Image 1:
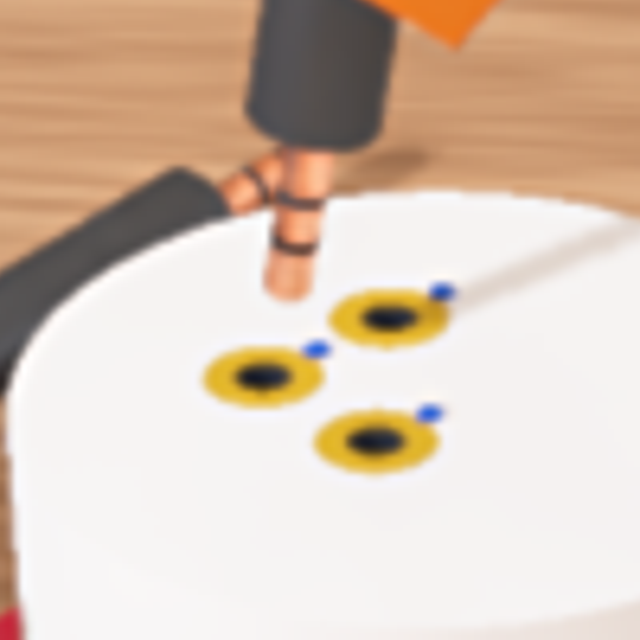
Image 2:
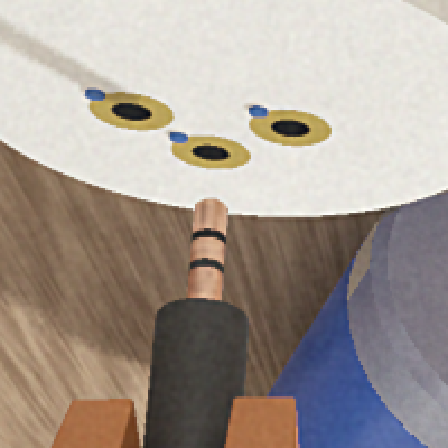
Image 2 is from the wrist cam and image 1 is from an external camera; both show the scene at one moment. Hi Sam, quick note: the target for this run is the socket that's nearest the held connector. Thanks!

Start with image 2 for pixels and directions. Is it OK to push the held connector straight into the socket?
Not yet. Tilt the held connector's rear end 10 degrees further from the camera, pivoting on its tip. Move the held connector 0.6 mm to the left and 1.9 mm further from the camera. Then push it straight in.
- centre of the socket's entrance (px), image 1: [263, 377]
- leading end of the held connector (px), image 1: [286, 295]
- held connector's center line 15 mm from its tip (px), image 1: [315, 104]
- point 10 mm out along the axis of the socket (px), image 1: [256, 248]
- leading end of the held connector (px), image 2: [211, 204]
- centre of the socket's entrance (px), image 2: [211, 152]
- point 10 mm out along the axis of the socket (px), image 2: [202, 238]
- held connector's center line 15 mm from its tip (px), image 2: [201, 329]
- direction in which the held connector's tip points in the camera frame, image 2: [-0.02, -0.87, 0.50]
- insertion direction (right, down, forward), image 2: [0.03, -0.94, 0.34]
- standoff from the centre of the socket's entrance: 6.8 mm
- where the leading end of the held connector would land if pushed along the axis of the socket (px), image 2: [217, 145]
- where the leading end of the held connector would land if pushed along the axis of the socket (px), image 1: [290, 382]
